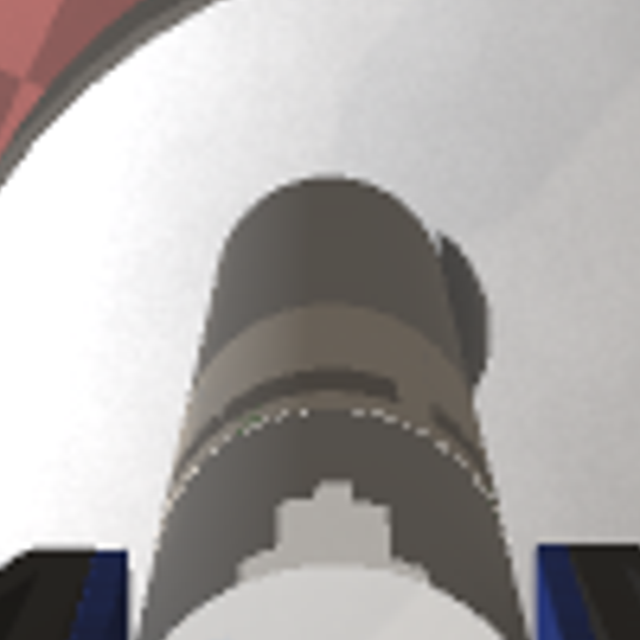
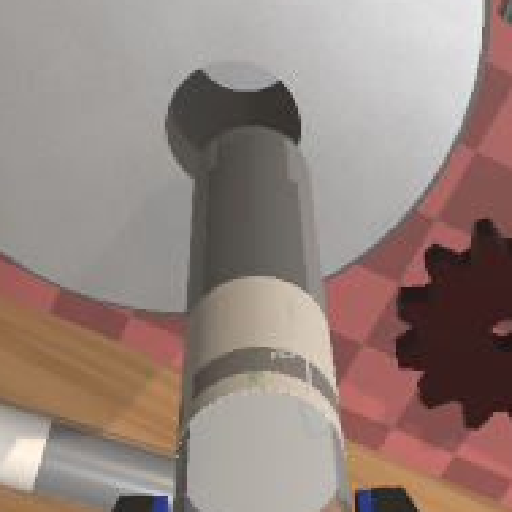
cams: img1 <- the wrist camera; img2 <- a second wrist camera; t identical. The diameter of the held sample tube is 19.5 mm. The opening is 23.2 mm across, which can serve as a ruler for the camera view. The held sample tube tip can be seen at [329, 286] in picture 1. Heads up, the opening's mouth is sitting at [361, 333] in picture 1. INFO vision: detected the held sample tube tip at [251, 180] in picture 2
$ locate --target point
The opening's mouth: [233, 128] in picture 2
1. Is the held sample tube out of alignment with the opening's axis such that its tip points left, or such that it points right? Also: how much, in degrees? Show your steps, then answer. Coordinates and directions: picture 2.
Tip at [251, 180]
50 mm back along its center line: [255, 311]
If it were straight, that would be at [239, 318]
The difference has a component of 15.7 px right
At about 7.17 px/mm, that's 15.7 / 7.17 = 2.2 mm
Its tail end leans asin(2.2 / 50) = 3° that way, so its tip points left
Answer: 3 degrees left
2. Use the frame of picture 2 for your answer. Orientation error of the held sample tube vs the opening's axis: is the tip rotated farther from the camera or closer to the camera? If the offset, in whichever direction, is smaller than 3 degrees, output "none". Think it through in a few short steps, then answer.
If it were straight, the held sample tube would be seen about 22° from end-on
It's seen about 21° from end-on
Its tail end leans 22 - 21 = 1° closer to the camera, so its tip points farther from the camera
Answer: none
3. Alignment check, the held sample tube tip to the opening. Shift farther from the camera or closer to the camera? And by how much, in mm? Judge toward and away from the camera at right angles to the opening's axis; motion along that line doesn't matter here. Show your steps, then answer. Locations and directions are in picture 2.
Tip at [251, 180], opening at [233, 128]
Gap along the axis ≈ 8.9 mm
Pushed straight in, it lands at [253, 160]
Its miss has a component of 29.5 px farther from the camera
Scale that way ≈ 5.63 px/mm
Offset = 29.5 / 5.63 = 5.2 mm
Answer: 5.2 mm closer
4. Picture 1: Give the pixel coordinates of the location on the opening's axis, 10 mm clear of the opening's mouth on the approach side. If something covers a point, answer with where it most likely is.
[368, 353]
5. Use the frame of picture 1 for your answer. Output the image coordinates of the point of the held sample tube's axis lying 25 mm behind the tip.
[329, 344]
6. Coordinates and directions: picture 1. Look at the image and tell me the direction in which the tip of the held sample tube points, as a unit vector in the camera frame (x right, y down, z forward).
[0.00, -0.17, 0.99]
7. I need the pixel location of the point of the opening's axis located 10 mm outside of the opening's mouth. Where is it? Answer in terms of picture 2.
[230, 150]
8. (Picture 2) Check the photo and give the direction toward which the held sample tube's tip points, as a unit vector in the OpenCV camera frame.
[-0.02, -0.58, 0.82]
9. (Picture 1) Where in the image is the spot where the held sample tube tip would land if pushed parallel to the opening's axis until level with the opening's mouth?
[324, 270]
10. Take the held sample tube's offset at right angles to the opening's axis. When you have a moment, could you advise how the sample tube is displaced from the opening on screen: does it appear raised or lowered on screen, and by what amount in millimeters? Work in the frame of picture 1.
Raised, 5.7 mm
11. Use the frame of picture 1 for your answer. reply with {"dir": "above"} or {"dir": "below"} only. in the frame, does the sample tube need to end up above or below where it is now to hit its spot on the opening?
{"dir": "below"}
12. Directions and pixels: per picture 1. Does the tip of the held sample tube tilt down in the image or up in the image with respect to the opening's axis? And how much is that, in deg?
1 degree up
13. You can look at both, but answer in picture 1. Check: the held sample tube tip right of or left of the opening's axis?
left
